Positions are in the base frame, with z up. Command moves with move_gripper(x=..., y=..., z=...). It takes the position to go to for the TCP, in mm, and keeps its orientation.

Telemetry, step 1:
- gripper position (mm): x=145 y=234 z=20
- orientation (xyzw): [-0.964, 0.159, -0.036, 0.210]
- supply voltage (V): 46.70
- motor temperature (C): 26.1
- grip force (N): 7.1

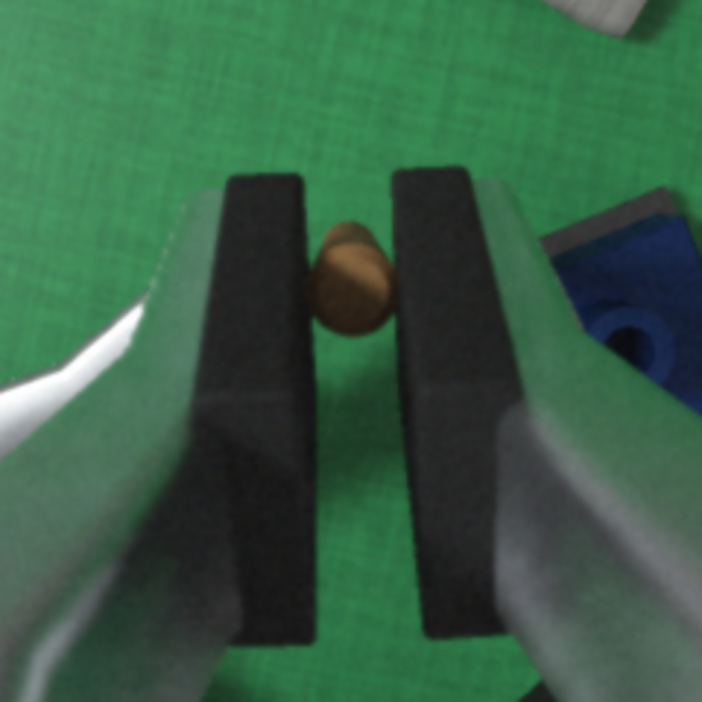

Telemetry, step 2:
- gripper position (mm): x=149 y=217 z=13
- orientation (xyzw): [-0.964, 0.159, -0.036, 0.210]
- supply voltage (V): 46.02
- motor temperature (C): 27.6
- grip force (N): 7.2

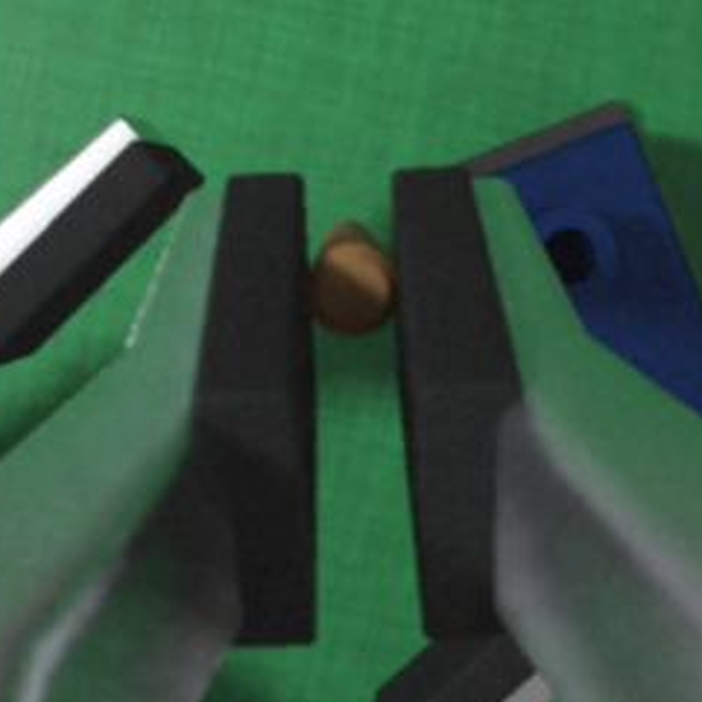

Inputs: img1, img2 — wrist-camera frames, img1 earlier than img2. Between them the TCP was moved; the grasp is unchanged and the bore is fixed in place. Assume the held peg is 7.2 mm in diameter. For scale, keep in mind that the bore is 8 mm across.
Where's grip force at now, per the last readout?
7.2 N
